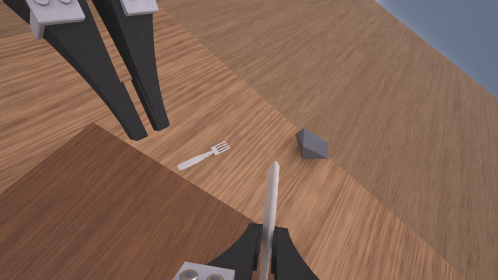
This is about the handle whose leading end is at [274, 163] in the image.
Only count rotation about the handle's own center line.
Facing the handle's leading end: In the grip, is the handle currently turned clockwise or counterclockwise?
counterclockwise
